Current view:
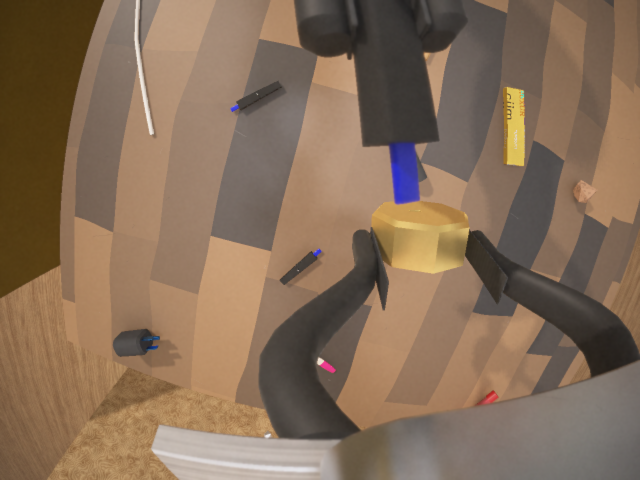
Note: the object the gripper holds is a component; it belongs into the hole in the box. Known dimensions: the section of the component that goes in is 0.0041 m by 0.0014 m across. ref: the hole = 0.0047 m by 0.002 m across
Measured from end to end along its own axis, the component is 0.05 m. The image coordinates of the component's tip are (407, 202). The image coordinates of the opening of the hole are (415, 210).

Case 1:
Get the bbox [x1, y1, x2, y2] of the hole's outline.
[409, 210, 421, 211]
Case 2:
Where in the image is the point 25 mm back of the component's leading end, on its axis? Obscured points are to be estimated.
(383, 20)
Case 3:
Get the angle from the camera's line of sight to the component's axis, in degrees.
83°
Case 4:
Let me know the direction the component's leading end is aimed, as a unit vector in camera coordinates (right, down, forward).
[0.12, 0.97, 0.21]
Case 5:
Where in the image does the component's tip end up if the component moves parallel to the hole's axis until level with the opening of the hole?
(392, 334)
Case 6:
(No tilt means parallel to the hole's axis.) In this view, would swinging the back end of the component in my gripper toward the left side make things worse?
Yes
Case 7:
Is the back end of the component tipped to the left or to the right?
left
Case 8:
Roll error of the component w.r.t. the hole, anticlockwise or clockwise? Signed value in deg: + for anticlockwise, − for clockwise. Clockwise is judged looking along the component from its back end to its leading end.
+29
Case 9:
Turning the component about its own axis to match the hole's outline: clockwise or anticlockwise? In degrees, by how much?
clockwise, 29°
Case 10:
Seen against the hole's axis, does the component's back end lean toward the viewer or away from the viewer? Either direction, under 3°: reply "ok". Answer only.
away
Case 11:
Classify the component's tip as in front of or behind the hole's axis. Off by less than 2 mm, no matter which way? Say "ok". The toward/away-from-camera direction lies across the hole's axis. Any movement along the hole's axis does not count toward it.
in front
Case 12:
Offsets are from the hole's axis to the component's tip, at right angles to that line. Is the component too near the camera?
Yes
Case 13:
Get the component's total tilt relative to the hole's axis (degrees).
11°
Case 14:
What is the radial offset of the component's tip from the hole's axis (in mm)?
74.8 mm
